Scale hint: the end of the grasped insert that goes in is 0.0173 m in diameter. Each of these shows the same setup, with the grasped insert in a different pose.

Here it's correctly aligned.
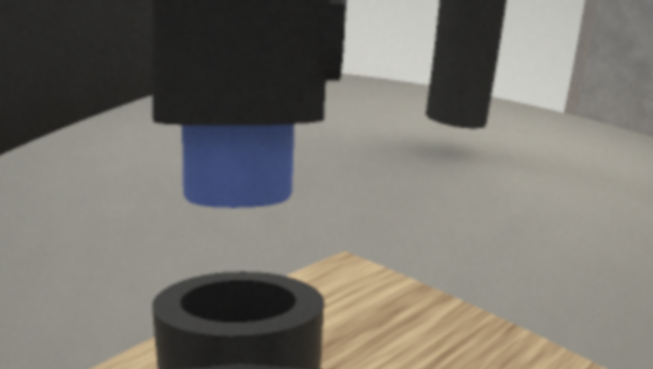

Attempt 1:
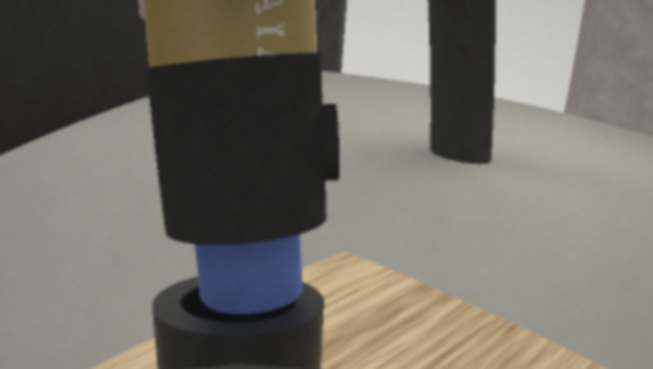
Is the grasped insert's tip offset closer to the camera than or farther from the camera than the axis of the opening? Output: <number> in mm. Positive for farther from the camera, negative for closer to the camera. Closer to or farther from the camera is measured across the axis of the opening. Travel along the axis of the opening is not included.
0.2
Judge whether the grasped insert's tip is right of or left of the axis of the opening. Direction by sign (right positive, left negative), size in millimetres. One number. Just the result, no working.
2.4
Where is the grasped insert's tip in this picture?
[252, 294]
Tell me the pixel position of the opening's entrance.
[238, 299]

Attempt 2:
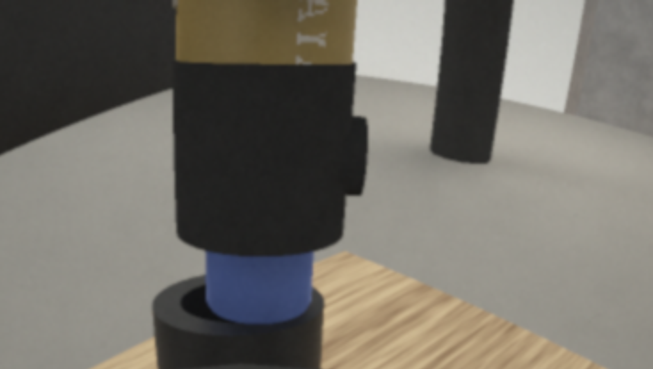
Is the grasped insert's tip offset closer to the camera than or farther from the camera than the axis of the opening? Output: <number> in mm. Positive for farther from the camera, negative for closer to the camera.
-2.6
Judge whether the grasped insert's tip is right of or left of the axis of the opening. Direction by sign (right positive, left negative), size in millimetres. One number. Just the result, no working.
3.5
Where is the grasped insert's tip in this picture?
[258, 301]
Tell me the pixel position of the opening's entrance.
[238, 299]

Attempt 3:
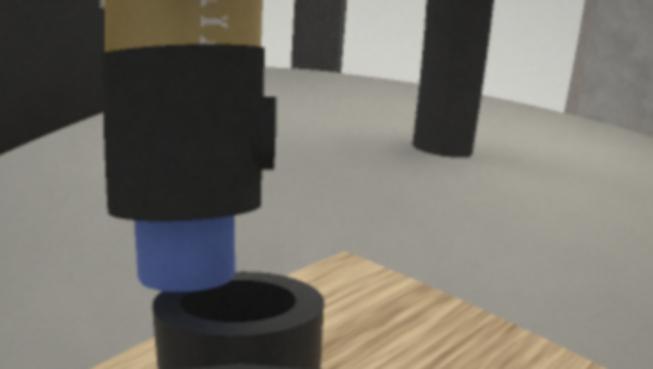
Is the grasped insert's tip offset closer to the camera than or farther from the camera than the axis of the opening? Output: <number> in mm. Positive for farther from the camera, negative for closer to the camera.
5.9
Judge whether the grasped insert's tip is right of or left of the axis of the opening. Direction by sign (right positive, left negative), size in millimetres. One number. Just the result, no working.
-8.8
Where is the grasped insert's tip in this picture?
[186, 276]
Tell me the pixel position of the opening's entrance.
[238, 299]

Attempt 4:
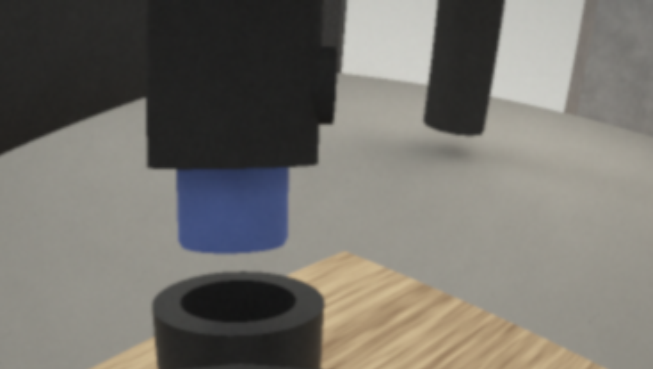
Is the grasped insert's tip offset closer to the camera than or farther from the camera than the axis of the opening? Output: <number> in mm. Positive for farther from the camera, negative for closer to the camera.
-3.1
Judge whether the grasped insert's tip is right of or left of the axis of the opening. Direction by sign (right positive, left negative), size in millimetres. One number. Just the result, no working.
-0.8
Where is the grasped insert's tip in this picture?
[233, 243]
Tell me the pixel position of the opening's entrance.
[238, 299]
